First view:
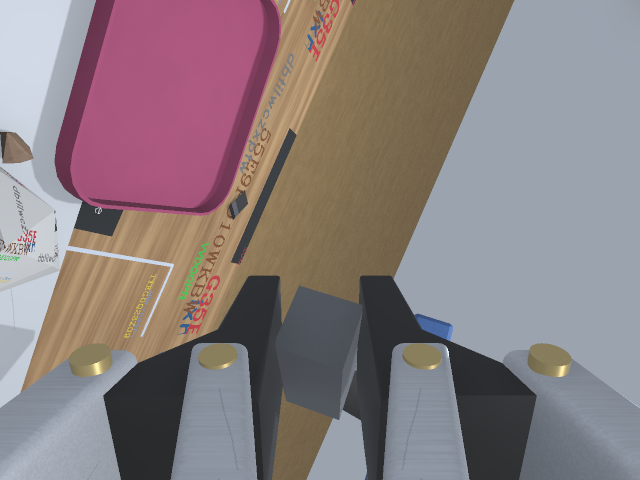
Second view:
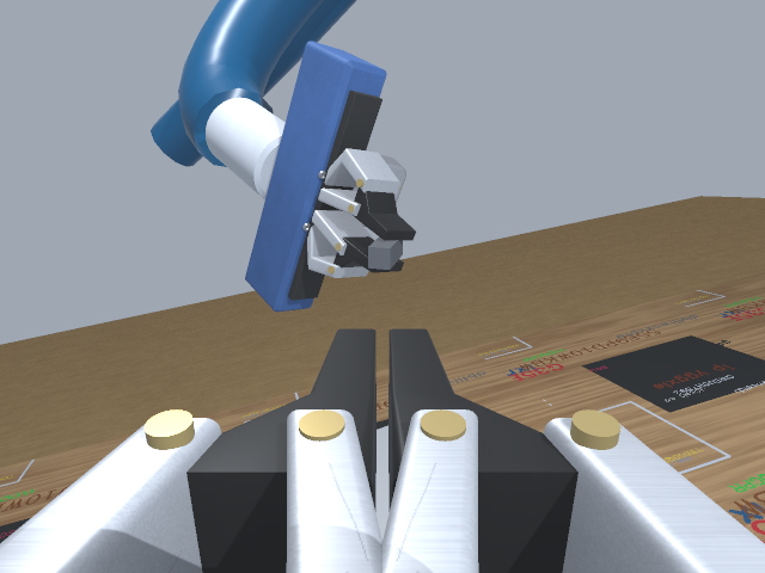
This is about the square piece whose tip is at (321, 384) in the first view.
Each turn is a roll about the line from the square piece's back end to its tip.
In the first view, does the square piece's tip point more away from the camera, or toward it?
away
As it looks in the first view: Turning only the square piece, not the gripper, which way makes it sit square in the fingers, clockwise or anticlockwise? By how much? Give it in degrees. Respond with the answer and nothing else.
anticlockwise, 20°
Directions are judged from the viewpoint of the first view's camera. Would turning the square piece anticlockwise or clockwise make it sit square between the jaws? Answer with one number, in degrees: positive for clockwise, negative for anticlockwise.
-20
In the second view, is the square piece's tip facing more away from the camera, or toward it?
toward
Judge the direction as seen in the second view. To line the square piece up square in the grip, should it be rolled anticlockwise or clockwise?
clockwise
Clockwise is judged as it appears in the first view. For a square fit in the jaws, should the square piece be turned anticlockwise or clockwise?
anticlockwise
